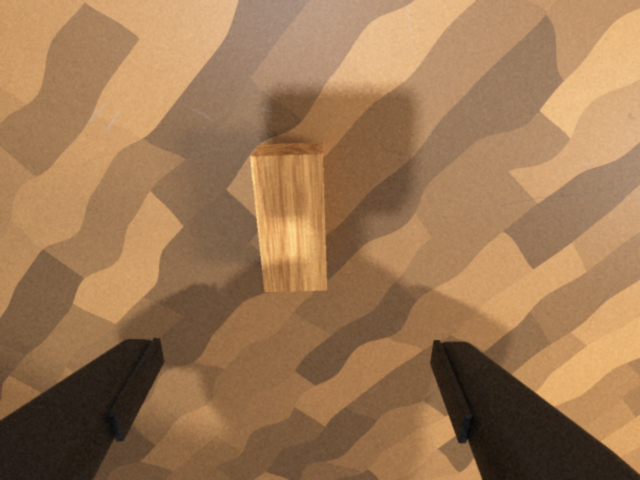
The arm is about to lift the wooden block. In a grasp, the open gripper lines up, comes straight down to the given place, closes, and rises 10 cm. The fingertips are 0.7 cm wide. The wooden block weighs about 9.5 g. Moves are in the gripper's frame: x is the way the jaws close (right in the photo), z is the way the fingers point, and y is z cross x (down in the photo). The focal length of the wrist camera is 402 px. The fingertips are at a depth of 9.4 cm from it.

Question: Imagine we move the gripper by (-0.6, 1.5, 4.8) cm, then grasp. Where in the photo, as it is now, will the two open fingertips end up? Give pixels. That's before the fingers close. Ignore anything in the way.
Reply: (202, 294) and (377, 295)

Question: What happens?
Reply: The fingers miss it, and close on air.
